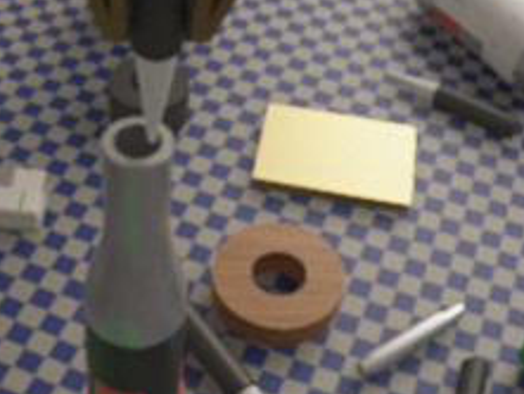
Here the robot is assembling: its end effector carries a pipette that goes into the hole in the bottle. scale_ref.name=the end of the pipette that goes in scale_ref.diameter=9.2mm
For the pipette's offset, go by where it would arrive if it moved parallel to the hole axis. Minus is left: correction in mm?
-3 mm
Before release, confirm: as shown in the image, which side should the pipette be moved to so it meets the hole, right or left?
Left
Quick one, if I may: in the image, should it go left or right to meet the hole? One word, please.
left
